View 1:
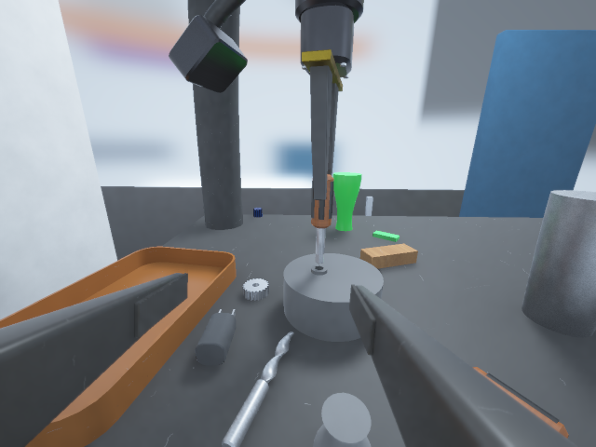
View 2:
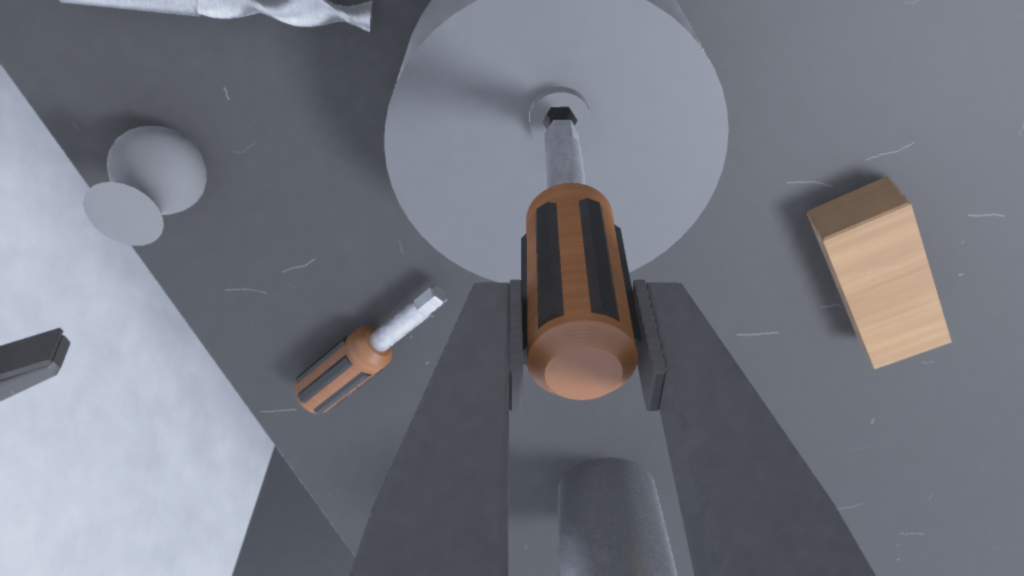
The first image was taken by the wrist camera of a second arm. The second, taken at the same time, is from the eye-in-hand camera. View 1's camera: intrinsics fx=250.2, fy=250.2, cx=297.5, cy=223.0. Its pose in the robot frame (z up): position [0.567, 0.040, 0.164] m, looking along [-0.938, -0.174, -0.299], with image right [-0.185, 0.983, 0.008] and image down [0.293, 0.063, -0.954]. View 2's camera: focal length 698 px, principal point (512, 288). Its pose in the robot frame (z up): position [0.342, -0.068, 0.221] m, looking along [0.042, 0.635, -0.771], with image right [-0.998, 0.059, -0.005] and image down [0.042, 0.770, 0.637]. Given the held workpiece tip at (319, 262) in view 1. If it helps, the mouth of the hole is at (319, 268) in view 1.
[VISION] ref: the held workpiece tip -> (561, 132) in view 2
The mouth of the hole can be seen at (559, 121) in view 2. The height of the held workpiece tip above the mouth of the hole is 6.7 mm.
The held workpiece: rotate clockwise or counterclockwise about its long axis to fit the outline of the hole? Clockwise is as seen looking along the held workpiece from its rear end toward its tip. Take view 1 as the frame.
Counterclockwise
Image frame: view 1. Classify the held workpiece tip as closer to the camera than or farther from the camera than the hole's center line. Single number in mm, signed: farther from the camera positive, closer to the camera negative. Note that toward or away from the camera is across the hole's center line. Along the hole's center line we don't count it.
+0.1
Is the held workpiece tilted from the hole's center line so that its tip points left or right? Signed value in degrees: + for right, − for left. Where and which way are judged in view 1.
0
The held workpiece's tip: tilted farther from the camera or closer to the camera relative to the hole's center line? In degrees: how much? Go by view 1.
0°
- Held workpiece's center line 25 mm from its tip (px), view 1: (320, 239)
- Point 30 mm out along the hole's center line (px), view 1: (320, 240)
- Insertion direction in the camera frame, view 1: [-0.01, 0.95, 0.30]
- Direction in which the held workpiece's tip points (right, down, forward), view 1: [-0.01, 0.95, 0.31]
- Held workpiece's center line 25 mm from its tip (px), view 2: (565, 181)
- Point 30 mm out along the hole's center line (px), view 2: (565, 177)
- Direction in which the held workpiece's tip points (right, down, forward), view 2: [0.01, -0.64, 0.77]
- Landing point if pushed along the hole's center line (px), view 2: (560, 121)
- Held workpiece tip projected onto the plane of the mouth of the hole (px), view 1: (319, 268)
